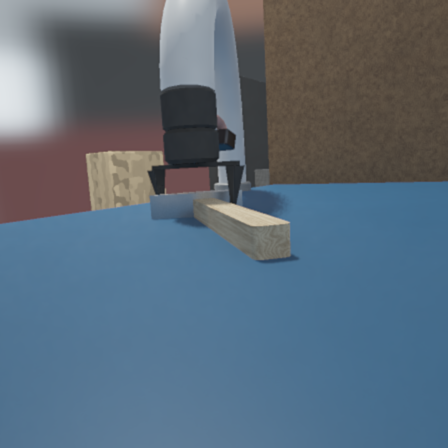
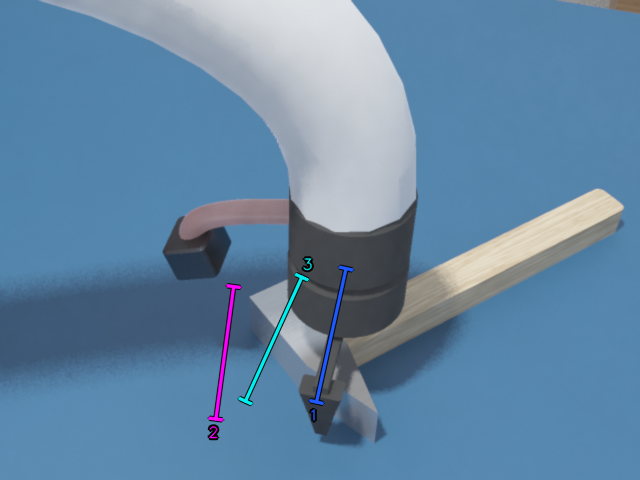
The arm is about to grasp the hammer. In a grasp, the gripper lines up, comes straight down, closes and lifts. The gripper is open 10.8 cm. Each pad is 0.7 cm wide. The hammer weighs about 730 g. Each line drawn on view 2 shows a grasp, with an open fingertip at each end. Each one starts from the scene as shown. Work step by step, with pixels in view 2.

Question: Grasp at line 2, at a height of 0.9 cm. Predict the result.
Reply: Open fingertips: [215, 419] and [233, 286]
Way in: clear.
Between the pads: nothing. They close 1.0 cm to the side of it.
Answer: The fingers miss it, and close on air.

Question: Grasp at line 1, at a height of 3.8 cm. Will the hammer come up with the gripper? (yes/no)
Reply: Open fingertips: [316, 402] and [346, 268]
Way in: clear.
Between the pads: nothing. They close 0.8 cm short of it.
Answer: no
